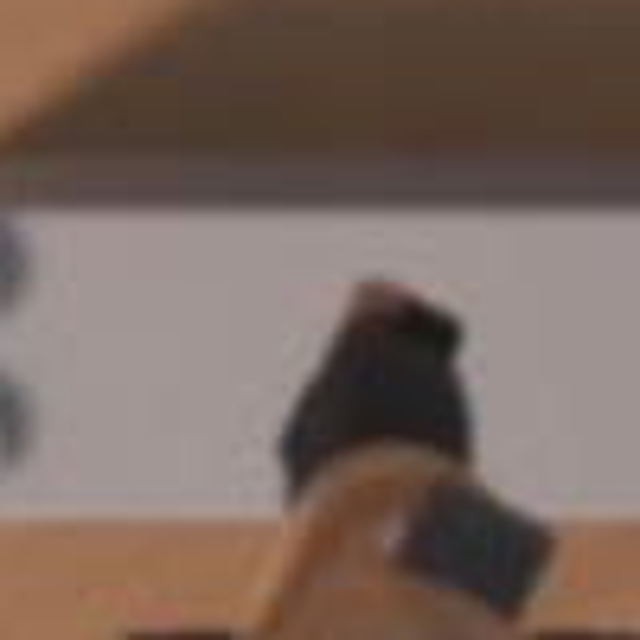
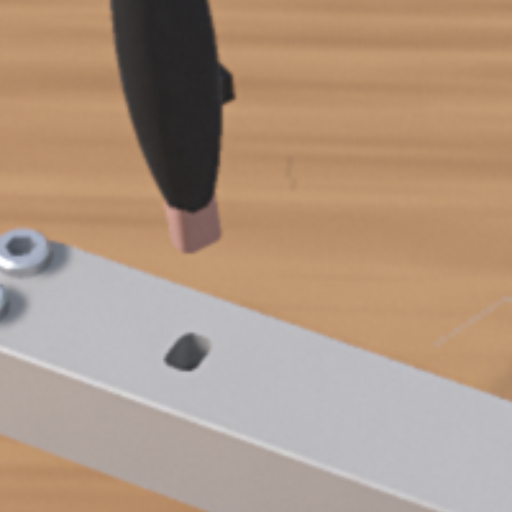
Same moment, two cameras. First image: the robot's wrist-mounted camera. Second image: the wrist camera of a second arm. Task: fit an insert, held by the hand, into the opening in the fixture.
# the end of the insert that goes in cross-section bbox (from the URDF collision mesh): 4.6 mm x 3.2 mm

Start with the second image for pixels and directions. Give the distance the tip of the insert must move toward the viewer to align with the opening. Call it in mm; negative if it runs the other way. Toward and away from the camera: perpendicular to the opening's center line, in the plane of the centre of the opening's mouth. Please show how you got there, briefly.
The second image: tip at [196, 238], opening at [188, 352]
The first image: tip at [372, 326], opening at [380, 370]
Let g be the gap along the axis, d the offset away from the second image's camera, and s the offset to the right in the second image
s ≈ 2.5 mm
In the second image it looks 10.5 mm out along the axis: 0.7 g + 0.71 d - 0.01 s = 10.5
In the first image it looks -2.0 mm out along the axis: 0.23 g - 0.78 d - 0.58 s = -2.0
Solving: g = 11.0 mm, d = 4.0 mm
So: 4.0

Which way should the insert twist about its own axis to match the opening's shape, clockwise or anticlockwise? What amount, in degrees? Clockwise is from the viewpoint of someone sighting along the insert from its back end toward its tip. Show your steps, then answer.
Across its tip, its midline runs from [176, 248] to [217, 227]
Matched to the opening, that would run from [184, 253] to [208, 222]
So it's rolled about 27° clockwise
So: 27° anticlockwise

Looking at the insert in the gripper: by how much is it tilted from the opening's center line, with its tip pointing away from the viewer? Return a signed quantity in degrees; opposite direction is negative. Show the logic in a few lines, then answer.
If it were straight, the insert would be seen about 48° from end-on
It's seen about 46° from end-on
Its back end leans 48 - 46 = 2° toward the viewer, so its tip points away from the viewer
So: 2
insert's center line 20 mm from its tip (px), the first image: [377, 444]
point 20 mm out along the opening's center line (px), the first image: [379, 475]
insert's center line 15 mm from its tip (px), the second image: [177, 116]
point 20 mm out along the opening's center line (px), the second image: [162, 196]
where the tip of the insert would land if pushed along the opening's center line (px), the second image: [209, 320]
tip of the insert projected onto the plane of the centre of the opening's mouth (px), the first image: [372, 276]
